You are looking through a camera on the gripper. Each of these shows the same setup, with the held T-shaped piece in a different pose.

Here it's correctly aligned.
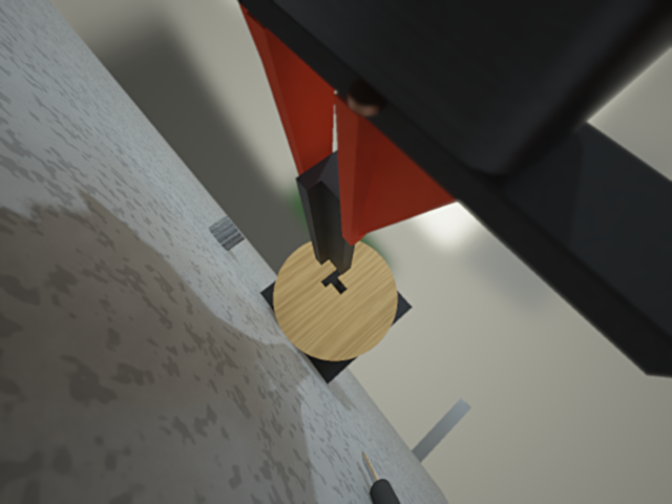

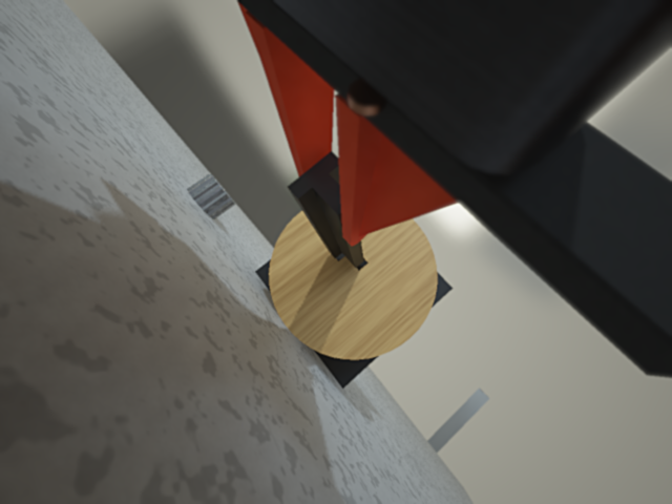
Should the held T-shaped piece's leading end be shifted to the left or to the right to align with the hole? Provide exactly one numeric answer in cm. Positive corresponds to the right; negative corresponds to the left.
+0.22
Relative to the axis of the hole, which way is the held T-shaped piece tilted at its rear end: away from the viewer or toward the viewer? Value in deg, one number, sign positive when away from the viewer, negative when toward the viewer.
-2
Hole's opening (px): (353, 255)
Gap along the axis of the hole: 0.32 cm

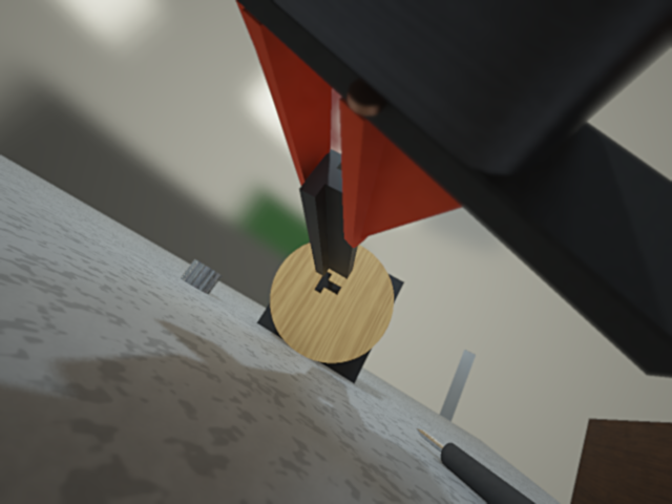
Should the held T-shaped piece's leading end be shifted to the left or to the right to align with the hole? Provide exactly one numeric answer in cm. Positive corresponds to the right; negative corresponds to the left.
-0.57
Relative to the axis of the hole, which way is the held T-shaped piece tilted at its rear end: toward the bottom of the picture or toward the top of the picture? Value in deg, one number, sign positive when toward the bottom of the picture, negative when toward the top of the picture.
-3
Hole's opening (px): (329, 285)
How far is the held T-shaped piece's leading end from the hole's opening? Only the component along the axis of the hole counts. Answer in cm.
Unclear when looking along the axis: about 5.80 to 8.20 cm. A look from the side would settle it.

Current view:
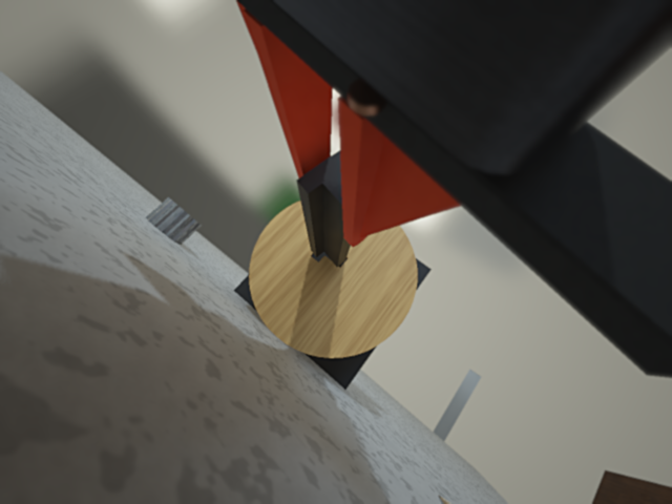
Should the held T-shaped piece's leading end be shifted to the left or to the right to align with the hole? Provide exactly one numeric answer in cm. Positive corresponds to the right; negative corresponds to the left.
+0.02
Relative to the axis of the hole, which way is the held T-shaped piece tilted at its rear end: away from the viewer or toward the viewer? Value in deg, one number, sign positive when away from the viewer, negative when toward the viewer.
-4
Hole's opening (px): (332, 253)
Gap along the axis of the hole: 0.25 cm

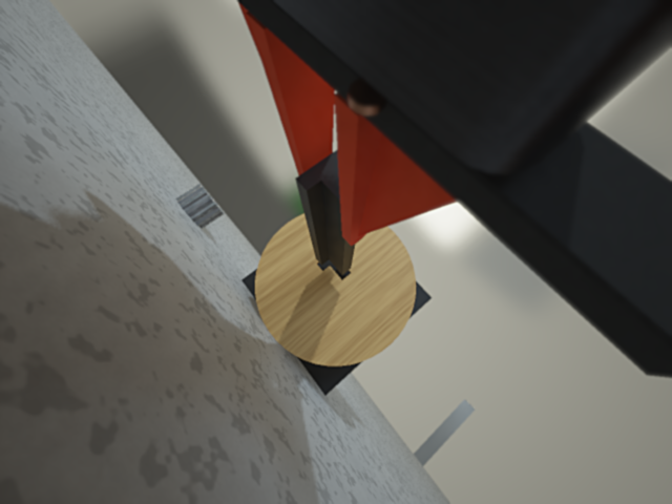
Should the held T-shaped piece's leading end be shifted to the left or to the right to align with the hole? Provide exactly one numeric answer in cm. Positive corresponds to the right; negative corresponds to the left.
+0.02
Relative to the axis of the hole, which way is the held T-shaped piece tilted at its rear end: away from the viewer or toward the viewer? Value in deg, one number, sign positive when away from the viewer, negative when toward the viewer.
0
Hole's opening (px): (337, 265)
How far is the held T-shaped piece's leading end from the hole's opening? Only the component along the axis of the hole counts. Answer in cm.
Unclear from this far: about 0.40 to 2.30 cm. A closer look would settle it.

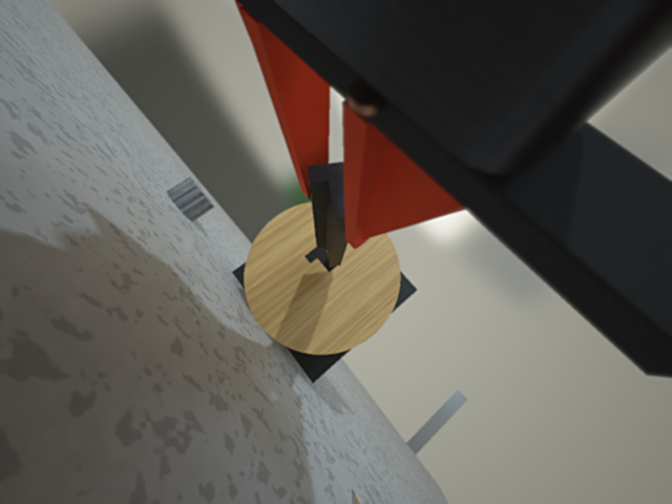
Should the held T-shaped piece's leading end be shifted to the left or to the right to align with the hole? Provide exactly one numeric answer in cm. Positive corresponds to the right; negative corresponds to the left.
-0.55
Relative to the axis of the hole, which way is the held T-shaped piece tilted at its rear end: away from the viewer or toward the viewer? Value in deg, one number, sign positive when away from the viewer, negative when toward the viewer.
-4
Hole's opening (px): (324, 257)
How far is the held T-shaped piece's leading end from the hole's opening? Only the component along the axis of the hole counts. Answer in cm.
Unclear from this far: about 0.70 to 2.70 cm. A closer look would settle it.

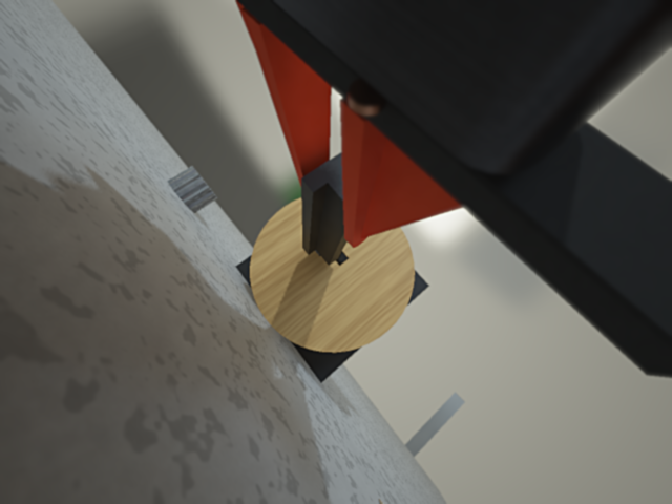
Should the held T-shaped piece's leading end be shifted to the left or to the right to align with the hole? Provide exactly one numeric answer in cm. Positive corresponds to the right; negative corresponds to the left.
+0.69
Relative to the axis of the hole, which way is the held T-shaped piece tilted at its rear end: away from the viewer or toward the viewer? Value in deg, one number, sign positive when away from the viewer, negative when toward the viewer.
-4
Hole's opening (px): (334, 250)
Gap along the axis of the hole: 0.56 cm

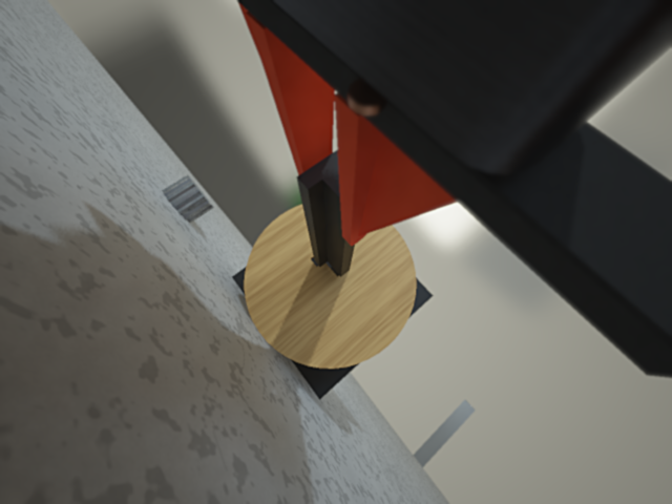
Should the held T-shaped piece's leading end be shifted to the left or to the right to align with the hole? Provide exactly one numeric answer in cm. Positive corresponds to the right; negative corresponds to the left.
-0.20
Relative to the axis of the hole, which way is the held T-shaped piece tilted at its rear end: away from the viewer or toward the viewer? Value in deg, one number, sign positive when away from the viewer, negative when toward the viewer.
+1
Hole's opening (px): (332, 260)
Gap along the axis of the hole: 0.04 cm
